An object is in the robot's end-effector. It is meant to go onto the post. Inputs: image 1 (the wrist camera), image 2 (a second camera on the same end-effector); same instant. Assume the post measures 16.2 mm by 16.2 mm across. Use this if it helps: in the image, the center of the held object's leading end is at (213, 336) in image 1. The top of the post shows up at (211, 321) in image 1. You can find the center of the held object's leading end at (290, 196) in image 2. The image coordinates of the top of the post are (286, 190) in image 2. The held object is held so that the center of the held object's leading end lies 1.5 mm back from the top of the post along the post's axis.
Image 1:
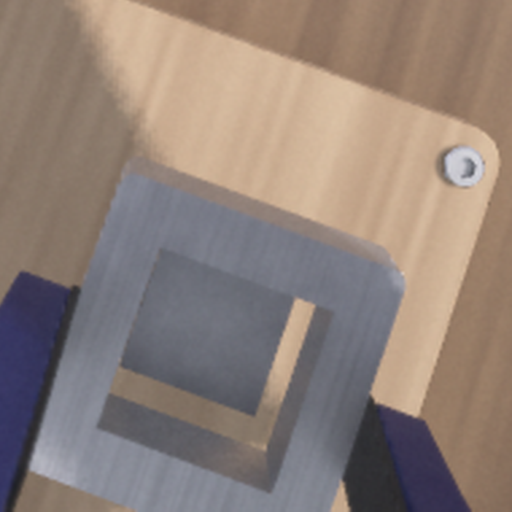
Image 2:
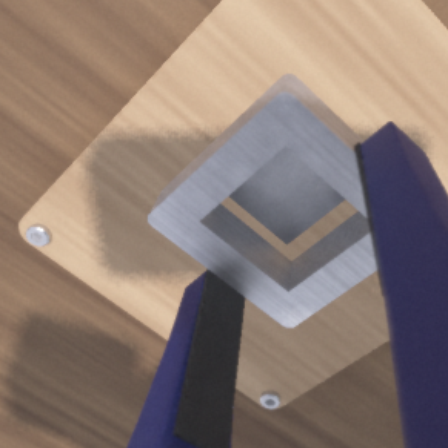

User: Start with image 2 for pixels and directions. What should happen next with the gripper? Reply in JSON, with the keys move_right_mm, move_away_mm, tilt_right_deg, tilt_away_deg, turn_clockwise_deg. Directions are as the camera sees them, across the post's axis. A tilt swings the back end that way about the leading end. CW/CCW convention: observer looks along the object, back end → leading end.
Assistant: {"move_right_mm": -0.9, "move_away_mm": -0.2, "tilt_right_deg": 0, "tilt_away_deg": 0, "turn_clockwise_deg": 0}
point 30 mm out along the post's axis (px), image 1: (225, 482)
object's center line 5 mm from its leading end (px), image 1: (214, 357)
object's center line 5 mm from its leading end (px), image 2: (288, 214)
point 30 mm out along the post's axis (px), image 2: (264, 328)
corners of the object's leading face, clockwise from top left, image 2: (158, 192), (289, 68), (427, 201), (292, 298)
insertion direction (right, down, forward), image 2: [0.07, -0.44, 0.90]
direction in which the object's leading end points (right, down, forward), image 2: [0.06, -0.45, 0.89]
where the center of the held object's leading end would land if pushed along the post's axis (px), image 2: (291, 192)
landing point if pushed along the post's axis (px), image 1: (212, 330)
